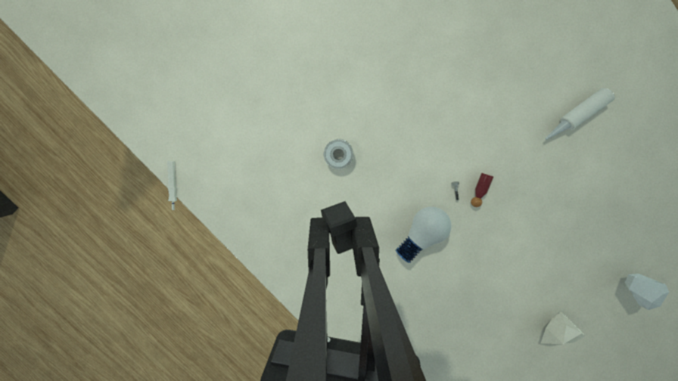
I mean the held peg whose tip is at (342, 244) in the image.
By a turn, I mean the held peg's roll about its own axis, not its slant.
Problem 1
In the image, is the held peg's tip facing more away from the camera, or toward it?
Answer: away
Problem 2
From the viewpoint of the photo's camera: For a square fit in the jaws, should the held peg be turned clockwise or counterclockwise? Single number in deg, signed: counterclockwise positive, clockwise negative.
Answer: -20
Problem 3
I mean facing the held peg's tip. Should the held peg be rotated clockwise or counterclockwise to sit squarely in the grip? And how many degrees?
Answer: 20 degrees counterclockwise
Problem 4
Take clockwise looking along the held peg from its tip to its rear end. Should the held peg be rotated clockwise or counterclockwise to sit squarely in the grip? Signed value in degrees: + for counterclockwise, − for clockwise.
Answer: 20
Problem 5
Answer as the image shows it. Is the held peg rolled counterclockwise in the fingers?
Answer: yes
